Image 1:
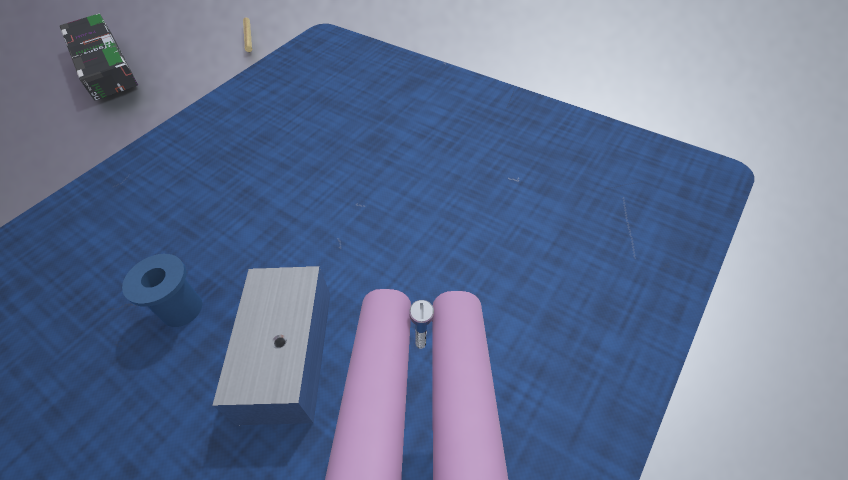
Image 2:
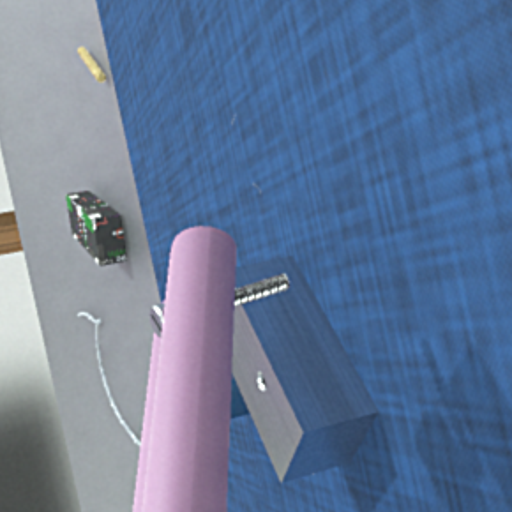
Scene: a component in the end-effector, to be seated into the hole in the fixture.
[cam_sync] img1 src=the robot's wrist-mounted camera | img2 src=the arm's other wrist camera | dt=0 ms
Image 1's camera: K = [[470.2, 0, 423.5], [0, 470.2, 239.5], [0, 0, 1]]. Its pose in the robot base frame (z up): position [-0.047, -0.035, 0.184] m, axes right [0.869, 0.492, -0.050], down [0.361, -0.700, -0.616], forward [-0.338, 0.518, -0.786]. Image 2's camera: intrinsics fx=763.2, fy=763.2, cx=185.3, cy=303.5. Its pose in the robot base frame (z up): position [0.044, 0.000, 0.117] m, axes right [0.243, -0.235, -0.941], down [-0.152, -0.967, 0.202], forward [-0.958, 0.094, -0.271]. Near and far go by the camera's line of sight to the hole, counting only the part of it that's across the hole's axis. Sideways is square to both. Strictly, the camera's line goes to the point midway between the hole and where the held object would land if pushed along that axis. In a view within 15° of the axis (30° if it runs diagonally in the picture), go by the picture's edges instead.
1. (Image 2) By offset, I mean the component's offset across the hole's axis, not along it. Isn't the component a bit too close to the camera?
Yes
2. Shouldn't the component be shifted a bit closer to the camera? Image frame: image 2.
No
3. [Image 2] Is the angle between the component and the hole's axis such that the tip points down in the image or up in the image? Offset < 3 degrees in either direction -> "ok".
Up
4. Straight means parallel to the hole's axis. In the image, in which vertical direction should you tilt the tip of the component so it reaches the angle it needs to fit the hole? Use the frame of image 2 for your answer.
Down
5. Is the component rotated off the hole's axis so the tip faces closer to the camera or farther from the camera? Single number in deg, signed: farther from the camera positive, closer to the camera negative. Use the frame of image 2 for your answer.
8
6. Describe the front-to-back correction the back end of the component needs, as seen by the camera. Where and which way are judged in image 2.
Leaning away from the camera
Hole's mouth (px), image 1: x=279, y=341
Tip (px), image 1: x=420, y=343
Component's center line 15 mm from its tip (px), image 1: x=421, y=325
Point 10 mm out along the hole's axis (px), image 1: x=268, y=325
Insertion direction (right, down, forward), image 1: [0.05, 0.62, 0.79]
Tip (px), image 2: x=284, y=281
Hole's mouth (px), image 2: x=261, y=381
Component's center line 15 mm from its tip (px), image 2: x=212, y=305
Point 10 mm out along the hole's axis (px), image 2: x=220, y=391
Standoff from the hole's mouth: 5 mm
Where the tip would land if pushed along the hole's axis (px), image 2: x=311, y=275
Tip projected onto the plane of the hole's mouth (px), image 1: x=421, y=351
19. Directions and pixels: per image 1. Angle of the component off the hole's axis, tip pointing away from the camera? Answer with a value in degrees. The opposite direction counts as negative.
9
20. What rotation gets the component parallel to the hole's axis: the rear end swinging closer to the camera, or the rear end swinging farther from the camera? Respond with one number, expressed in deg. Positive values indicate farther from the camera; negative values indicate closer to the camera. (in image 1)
9
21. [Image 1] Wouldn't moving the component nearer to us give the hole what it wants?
No
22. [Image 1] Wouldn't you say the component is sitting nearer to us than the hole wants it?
Yes
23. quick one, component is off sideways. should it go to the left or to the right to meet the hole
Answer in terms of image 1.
to the left
